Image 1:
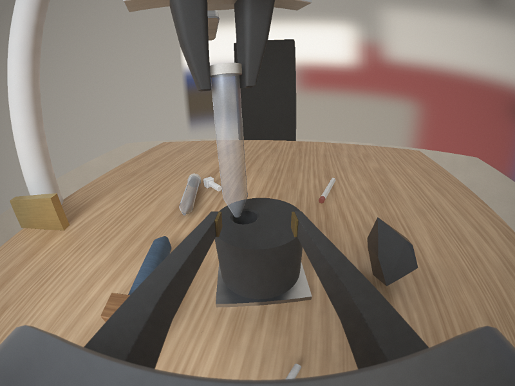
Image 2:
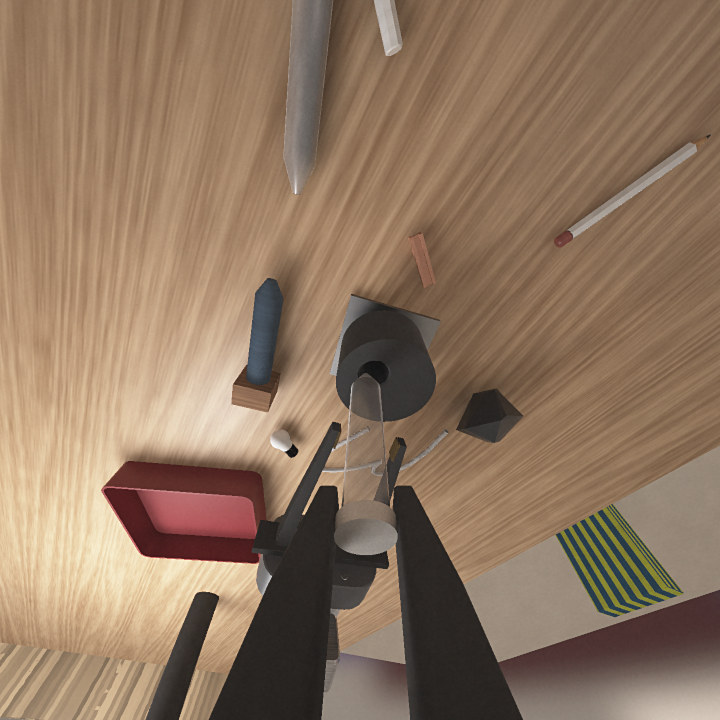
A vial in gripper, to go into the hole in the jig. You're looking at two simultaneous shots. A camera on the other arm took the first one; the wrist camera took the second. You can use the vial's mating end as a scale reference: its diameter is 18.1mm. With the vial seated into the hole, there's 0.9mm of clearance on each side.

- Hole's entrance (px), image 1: [244, 216]
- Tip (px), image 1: [237, 215]
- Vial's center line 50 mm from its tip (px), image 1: [231, 150]
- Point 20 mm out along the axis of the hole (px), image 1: [243, 192]
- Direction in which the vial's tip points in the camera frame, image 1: [0.05, 0.91, 0.40]
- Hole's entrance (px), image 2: [374, 374]
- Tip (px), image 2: [365, 376]
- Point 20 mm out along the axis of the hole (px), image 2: [375, 392]
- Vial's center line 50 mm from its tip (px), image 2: [365, 425]
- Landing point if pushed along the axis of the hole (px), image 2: [365, 374]
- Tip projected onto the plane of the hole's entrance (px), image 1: [237, 217]

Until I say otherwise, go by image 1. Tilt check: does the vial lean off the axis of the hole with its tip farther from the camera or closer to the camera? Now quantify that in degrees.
Closer, 3 degrees

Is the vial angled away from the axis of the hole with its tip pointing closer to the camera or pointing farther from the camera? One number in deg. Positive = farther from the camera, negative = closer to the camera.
-3
